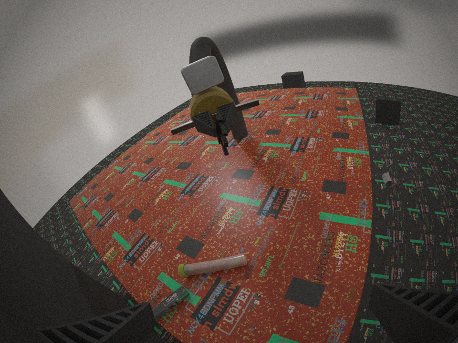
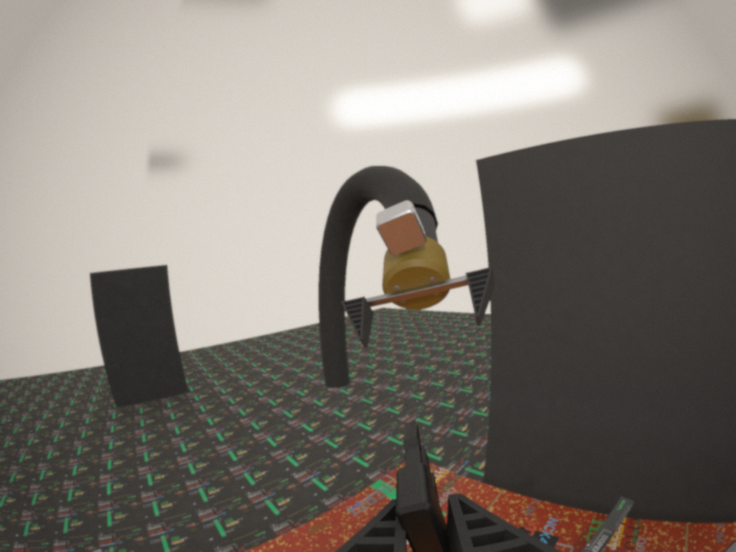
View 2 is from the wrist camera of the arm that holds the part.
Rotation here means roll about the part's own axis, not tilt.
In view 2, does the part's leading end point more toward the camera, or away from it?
away
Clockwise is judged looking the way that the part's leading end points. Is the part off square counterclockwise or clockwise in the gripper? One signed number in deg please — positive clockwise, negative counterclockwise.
-14
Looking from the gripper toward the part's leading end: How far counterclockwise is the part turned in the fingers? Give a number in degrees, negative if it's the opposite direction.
+14
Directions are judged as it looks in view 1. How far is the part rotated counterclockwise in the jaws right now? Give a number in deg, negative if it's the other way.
-14
